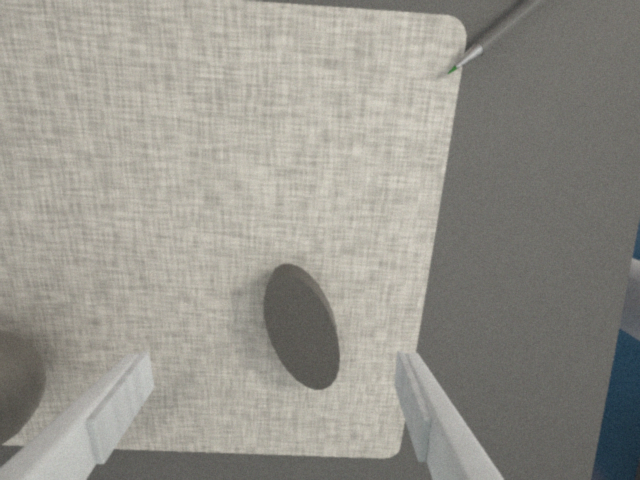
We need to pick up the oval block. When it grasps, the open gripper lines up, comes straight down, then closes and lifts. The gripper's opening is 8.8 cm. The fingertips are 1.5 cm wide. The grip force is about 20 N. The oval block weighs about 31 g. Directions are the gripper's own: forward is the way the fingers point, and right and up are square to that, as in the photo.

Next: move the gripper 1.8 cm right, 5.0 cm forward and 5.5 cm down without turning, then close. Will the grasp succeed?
No

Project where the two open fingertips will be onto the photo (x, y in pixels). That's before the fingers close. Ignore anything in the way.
(240, 393) and (399, 393)
